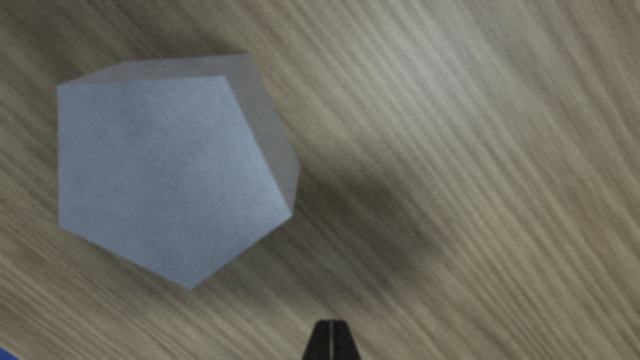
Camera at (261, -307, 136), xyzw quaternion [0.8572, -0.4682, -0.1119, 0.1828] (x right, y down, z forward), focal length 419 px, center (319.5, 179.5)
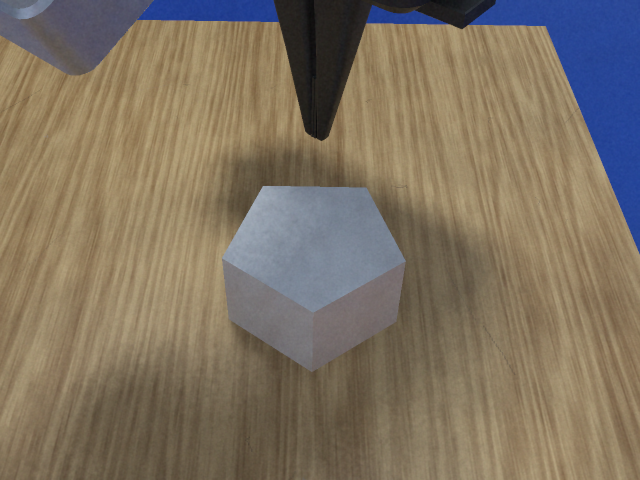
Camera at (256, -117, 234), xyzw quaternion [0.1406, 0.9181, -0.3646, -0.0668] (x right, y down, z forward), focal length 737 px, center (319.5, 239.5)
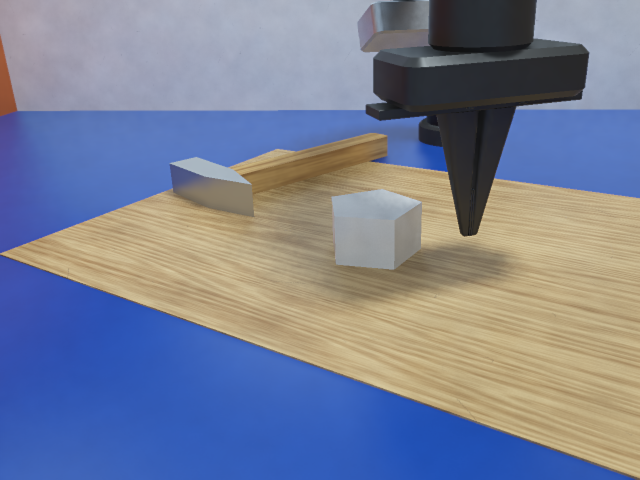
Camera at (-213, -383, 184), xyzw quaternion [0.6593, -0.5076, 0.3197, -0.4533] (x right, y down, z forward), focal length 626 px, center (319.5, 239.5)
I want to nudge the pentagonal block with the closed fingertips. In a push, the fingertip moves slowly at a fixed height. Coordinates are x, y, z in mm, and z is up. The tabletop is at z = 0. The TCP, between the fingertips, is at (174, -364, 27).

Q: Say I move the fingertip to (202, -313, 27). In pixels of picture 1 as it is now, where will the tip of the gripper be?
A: (237, 186)

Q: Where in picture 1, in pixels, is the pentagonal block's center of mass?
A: (186, 161)

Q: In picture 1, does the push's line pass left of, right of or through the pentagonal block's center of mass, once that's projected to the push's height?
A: Right of it

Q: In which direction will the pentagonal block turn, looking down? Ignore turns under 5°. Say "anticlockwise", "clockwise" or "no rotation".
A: anticlockwise
